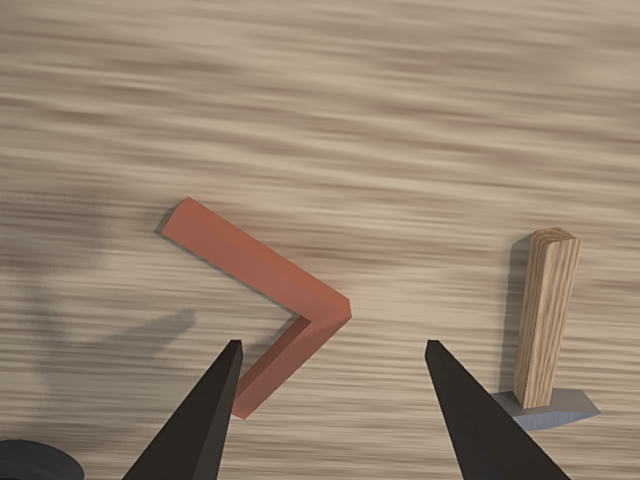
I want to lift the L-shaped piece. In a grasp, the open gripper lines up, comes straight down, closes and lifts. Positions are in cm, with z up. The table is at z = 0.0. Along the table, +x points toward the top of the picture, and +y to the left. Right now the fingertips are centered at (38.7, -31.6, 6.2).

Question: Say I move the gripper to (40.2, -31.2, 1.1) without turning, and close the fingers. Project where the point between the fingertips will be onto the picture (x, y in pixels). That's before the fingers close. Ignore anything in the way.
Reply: (323, 265)

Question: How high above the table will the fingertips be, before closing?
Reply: 1.1 cm

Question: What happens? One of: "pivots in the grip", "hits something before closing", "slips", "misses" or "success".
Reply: hits something before closing

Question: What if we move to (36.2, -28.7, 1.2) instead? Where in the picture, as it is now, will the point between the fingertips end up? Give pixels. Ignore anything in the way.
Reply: (285, 319)

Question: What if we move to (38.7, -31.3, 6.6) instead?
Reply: (328, 354)

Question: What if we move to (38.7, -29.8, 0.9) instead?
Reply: (302, 284)

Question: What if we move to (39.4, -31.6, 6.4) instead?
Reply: (335, 340)
